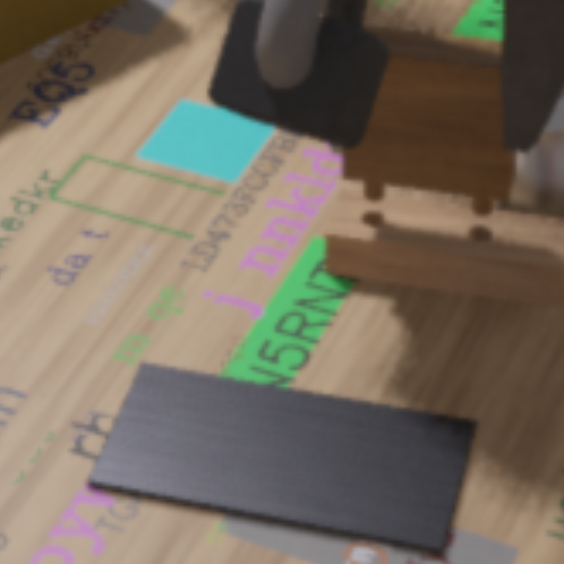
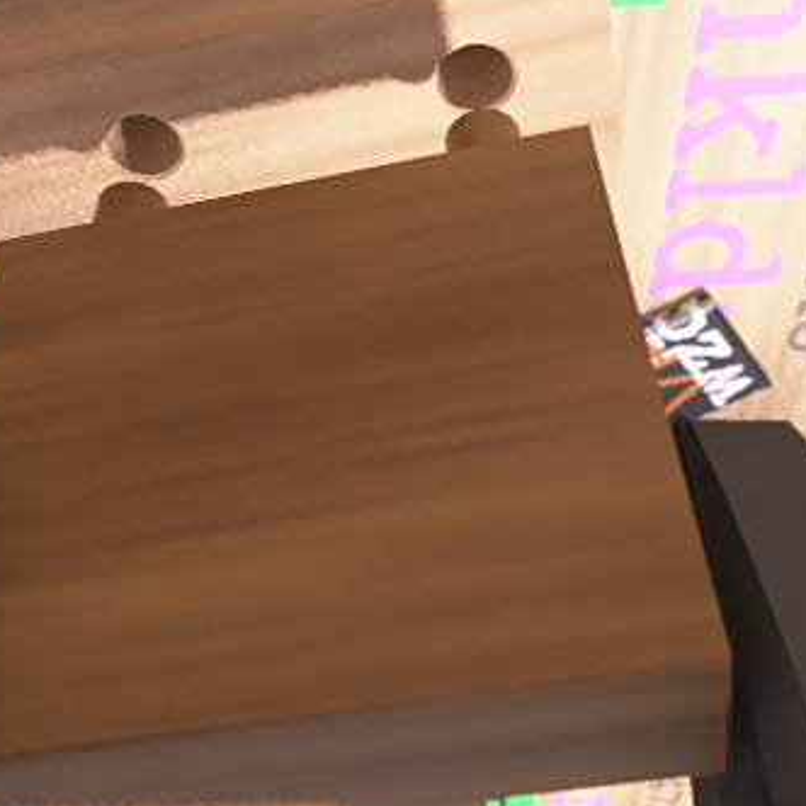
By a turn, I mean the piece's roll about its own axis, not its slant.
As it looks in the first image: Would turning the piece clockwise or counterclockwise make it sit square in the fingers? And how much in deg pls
15° clockwise

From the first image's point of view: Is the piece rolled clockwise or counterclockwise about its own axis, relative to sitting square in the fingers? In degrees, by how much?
15° counterclockwise

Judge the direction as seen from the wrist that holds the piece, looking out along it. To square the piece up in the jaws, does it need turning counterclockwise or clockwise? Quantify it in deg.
15° clockwise

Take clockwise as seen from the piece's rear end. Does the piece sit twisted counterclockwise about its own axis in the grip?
yes

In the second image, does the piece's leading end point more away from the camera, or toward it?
away
